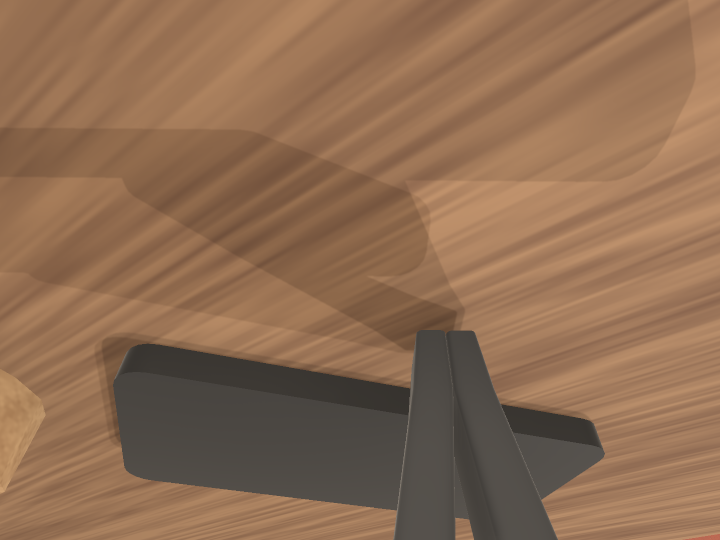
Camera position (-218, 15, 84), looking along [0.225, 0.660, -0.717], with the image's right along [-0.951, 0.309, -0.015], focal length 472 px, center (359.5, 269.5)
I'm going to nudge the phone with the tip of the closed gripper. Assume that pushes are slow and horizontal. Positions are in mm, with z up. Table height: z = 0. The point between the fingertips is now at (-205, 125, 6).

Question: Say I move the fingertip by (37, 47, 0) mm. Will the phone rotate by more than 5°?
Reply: No
